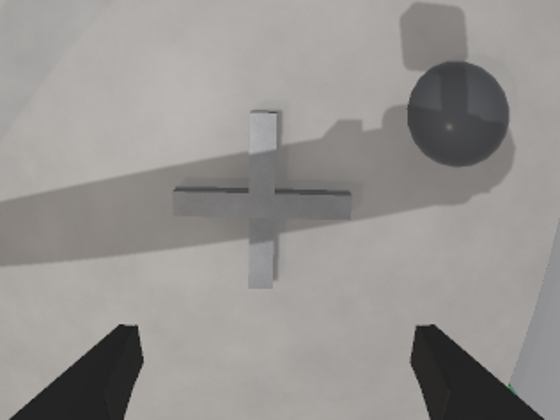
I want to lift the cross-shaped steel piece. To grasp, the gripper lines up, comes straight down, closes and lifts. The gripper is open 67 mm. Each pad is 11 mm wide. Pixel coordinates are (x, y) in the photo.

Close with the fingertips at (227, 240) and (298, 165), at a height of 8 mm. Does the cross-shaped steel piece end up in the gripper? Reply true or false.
true
